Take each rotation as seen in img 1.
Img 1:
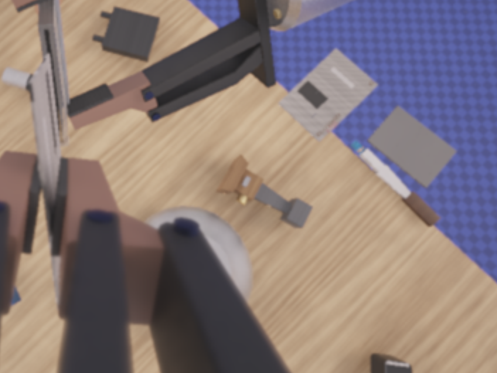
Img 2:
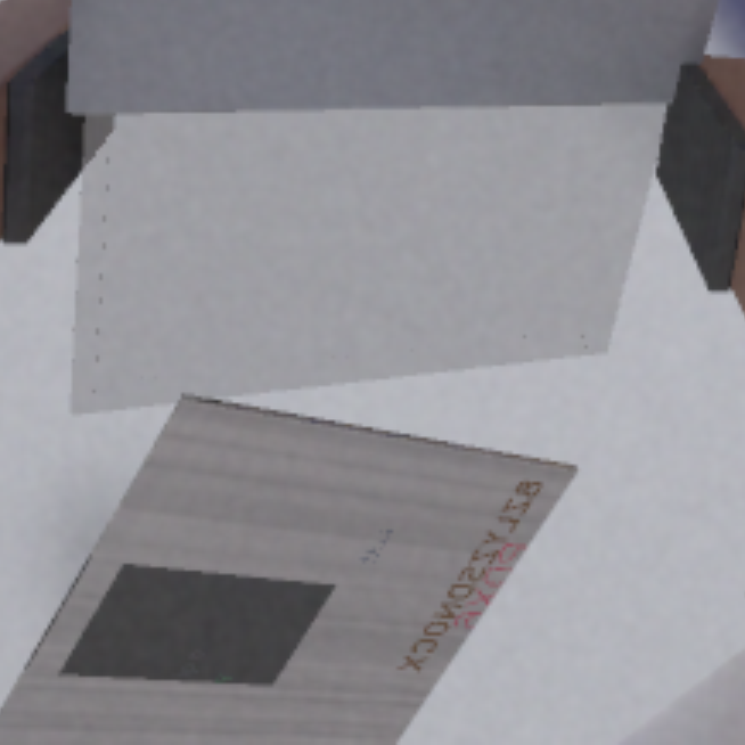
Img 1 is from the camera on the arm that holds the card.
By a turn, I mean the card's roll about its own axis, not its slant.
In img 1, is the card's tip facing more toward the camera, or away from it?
away

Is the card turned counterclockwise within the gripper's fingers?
yes

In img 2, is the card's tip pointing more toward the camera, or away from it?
toward
